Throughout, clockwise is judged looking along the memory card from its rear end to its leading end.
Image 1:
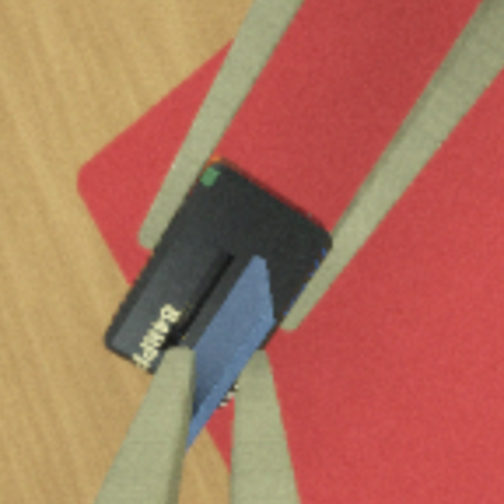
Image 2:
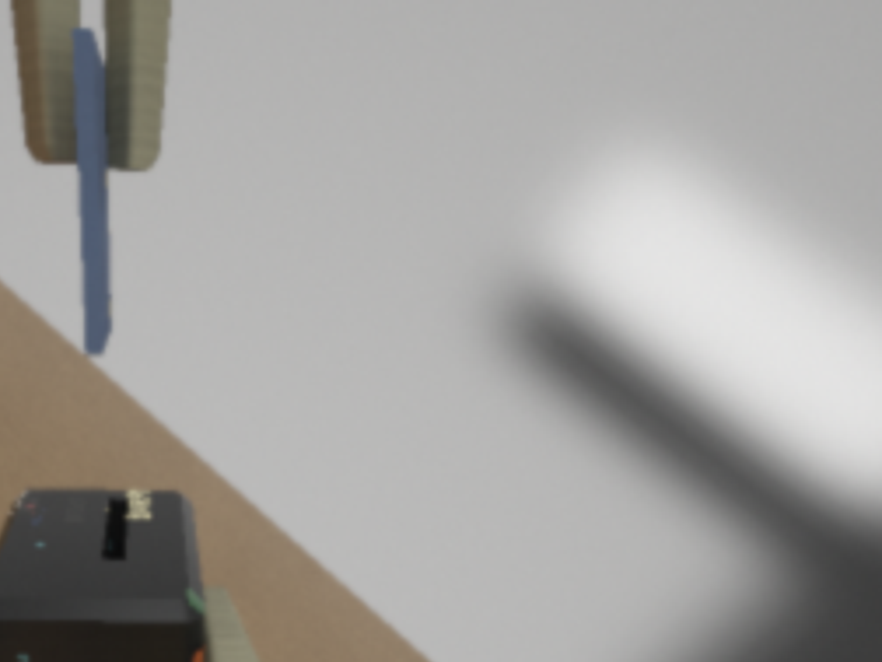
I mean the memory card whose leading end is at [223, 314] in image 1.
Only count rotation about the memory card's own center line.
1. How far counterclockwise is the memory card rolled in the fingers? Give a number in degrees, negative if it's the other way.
-32
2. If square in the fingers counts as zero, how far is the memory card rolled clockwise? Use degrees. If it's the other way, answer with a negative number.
+32
